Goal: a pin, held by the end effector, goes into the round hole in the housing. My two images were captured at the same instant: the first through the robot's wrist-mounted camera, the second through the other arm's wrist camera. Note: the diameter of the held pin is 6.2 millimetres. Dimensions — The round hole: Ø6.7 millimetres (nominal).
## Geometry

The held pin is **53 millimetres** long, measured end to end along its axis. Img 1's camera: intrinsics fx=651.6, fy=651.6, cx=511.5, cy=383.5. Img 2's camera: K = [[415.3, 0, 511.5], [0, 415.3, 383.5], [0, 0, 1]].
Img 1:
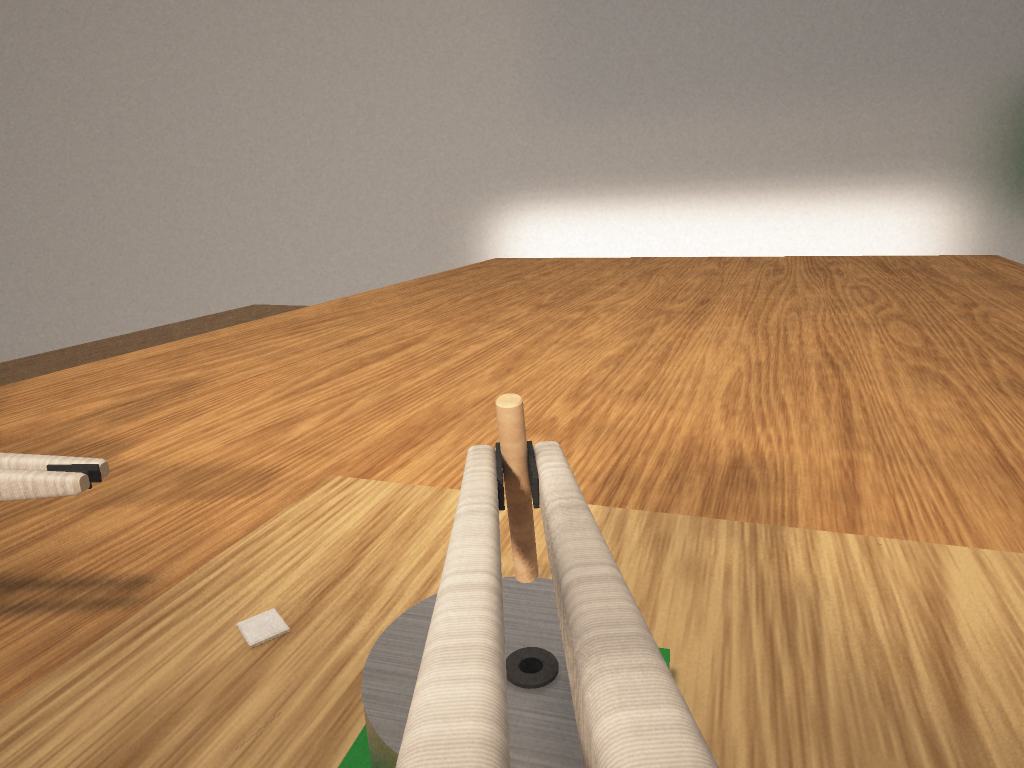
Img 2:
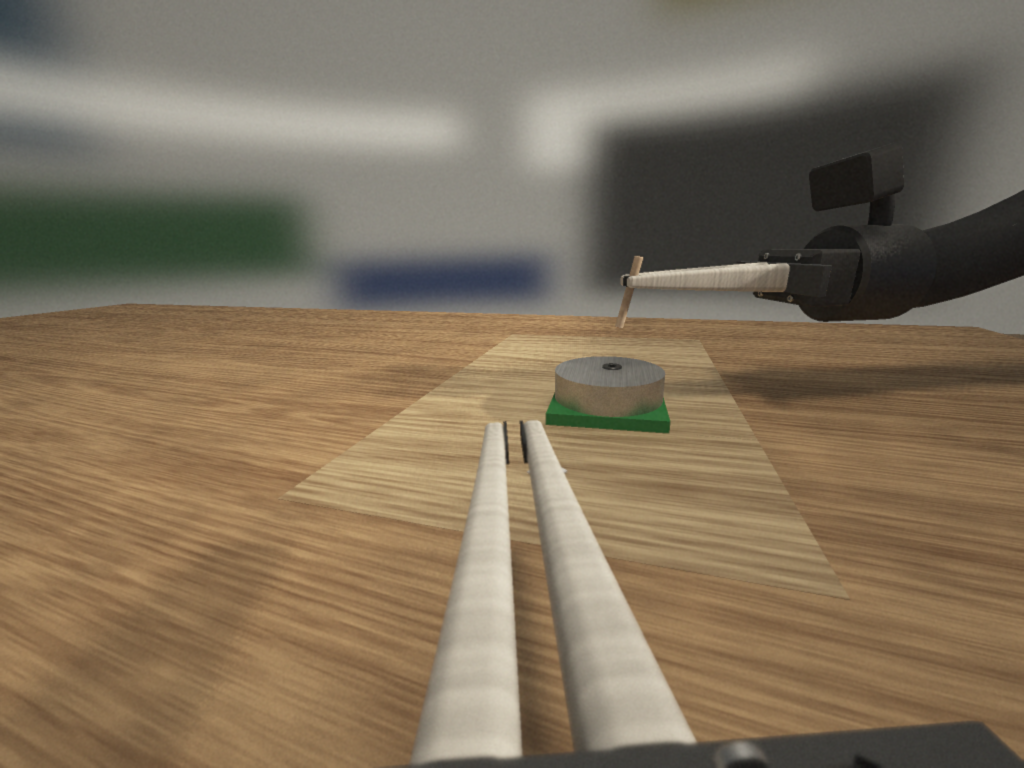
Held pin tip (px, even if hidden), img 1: [526, 575]
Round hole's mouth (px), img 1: [530, 664]
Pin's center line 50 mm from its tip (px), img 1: [510, 412]
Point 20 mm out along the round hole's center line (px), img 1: [528, 602]
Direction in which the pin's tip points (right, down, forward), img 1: [0.09, 0.87, 0.48]
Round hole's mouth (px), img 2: [612, 365]
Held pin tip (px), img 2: [618, 327]
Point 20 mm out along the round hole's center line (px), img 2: [613, 341]
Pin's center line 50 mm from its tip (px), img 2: [637, 261]
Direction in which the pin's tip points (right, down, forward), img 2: [-0.19, 0.92, 0.34]
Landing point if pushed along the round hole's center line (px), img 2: [616, 365]
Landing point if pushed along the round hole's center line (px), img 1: [531, 673]
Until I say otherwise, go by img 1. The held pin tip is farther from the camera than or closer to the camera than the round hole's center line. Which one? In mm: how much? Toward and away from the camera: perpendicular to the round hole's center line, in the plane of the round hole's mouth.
Closer, 4 mm
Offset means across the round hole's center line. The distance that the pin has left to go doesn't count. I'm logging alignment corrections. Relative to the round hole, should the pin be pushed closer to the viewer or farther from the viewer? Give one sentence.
It should be pushed farther from the viewer.
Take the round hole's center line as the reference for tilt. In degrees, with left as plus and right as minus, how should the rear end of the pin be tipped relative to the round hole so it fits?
-2.4°
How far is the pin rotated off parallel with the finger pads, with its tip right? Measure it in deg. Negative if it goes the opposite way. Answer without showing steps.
2.9
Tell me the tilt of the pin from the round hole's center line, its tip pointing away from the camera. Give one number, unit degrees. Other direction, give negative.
12.4
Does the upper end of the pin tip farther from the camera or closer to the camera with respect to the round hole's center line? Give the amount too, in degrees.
Closer, 12.4°
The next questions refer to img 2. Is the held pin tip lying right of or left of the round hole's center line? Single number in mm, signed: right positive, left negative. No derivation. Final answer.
4
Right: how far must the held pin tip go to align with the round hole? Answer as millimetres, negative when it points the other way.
-4
